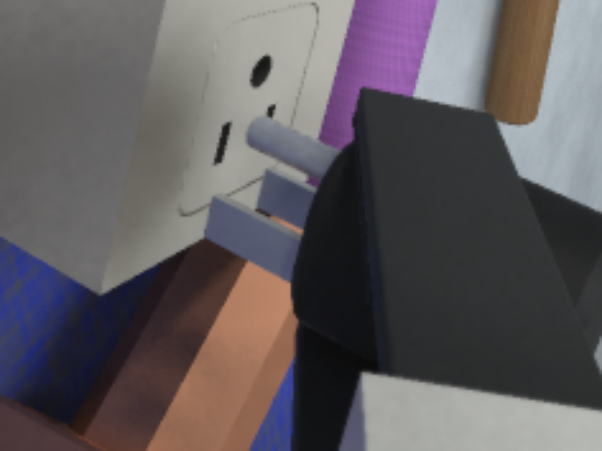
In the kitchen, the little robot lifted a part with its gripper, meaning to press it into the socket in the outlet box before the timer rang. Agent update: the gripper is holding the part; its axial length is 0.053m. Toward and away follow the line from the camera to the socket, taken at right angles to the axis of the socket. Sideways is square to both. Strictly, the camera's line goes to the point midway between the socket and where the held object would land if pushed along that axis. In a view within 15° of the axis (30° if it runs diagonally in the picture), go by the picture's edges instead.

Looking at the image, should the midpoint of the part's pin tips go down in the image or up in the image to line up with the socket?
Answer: Up
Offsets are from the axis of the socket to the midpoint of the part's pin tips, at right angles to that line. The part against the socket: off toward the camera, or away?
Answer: toward the camera
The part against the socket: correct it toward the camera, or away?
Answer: away
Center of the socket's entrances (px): (252, 105)
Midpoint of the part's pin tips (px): (244, 166)
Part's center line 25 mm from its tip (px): (397, 242)
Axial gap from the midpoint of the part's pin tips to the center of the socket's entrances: 11.3 mm
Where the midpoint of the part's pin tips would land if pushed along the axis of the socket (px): (182, 135)
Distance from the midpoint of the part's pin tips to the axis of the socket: 17.9 mm
